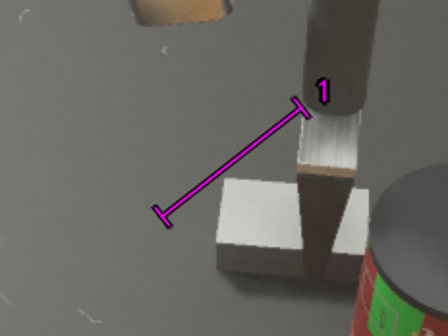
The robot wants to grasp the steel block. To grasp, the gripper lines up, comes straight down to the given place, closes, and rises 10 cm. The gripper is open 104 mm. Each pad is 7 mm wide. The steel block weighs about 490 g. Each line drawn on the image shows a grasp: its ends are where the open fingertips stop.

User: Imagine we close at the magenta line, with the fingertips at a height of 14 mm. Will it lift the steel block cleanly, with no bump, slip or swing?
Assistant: No
